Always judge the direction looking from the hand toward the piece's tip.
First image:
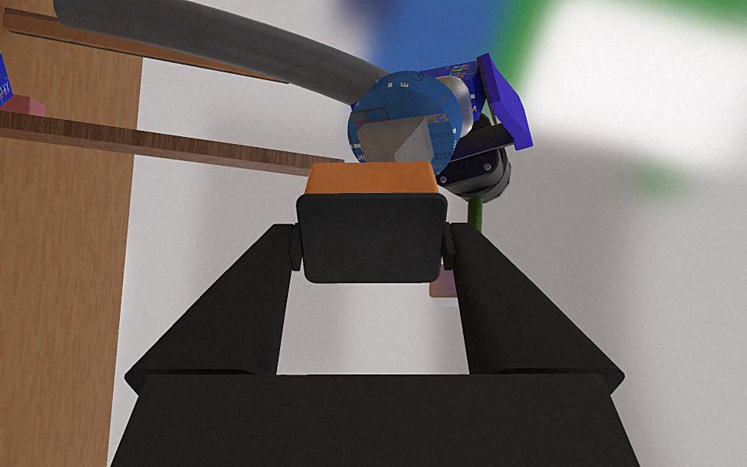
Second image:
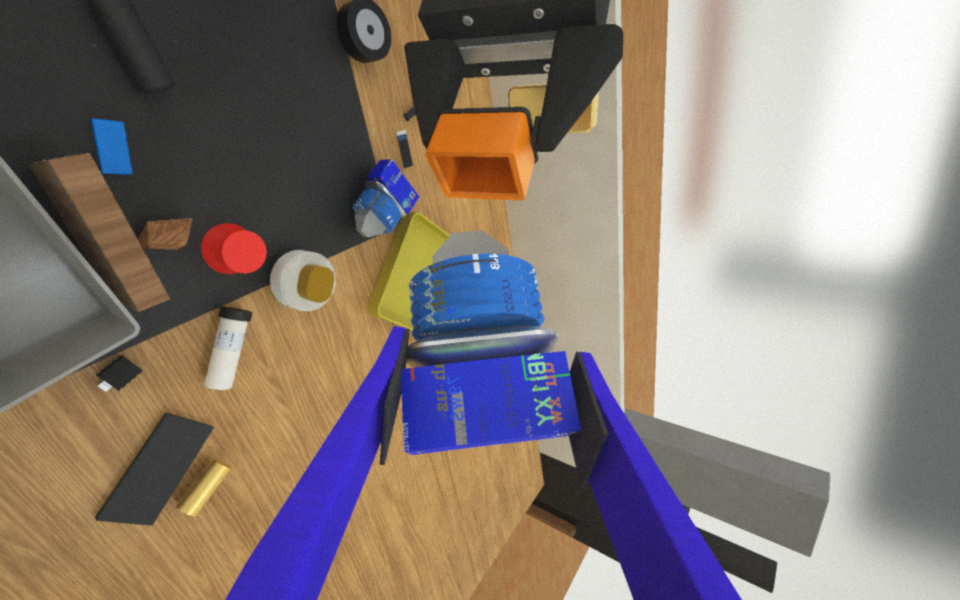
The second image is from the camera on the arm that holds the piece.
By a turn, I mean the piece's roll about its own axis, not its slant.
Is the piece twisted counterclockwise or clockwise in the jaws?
counterclockwise
